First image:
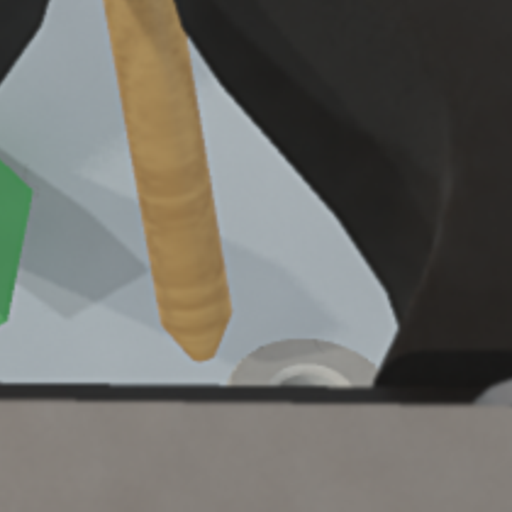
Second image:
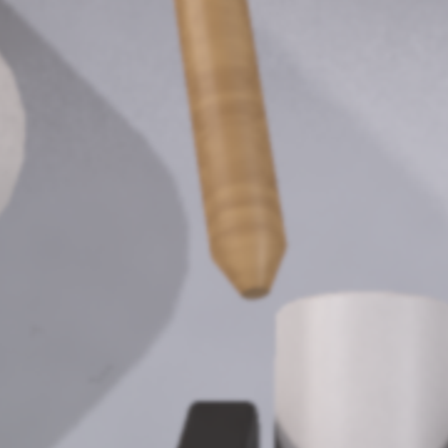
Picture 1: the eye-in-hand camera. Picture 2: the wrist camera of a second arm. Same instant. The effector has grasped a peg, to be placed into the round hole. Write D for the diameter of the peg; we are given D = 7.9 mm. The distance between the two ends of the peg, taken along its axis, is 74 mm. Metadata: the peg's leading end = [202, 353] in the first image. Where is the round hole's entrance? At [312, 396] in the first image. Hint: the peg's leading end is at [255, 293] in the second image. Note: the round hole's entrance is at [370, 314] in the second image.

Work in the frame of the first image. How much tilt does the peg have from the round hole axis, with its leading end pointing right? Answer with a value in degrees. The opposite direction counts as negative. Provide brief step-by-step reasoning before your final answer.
Leading end at [202, 353]
30 mm back along its center line: [158, 98]
If it were straight, that would be at [211, 118]
The difference has a component of 56.4 px left
At about 9.86 px/mm, that's 56.4 / 9.86 = 5.7 mm
Its rear end leans asin(5.7 / 30) = 11° that way, so its leading end points right
Final answer: +11
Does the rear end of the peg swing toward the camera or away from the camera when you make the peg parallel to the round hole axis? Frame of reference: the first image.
Toward
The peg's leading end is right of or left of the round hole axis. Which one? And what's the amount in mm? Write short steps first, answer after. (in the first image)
Leading end at [202, 353], round hole at [312, 396]
Gap along the axis ≈ 2.8 mm
Pushed straight in, it lands at [201, 373]
Its miss has a component of 111.4 px left
Scale that way ≈ 9.39 px/mm
Offset = 111.4 / 9.39 = 11.9 mm
Final answer: Left, 11.9 mm
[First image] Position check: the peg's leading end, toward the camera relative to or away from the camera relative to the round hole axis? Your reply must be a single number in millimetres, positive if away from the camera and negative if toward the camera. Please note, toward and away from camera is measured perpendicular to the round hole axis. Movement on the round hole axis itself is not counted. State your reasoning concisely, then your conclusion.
The first image: leading end at [202, 353], round hole at [312, 396]
The second image: leading end at [255, 293], round hole at [370, 314]
Let g be the gap along the axis, d the offset away from the first image's camera, and s the offset to the right in the first image
s ≈ -11.9 mm
In the first image it looks 2.8 mm out along the axis: 0.73 g + 0.69 d + 0.03 s = 2.8
In the second image it looks 2.0 mm out along the axis: 0.97 g - 0.23 d + 0.03 s = 2.0
Solving: g = 2.8 mm, d = 1.6 mm
Final answer: +1.6
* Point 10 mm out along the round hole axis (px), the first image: [317, 322]
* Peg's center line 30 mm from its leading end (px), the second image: [216, 36]
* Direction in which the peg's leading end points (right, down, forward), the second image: [0.16, 0.94, -0.31]
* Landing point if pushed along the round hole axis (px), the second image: [254, 321]
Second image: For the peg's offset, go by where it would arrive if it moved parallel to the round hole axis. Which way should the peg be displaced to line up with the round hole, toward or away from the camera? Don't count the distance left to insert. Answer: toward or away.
toward
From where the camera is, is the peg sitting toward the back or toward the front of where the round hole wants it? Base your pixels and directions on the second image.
back
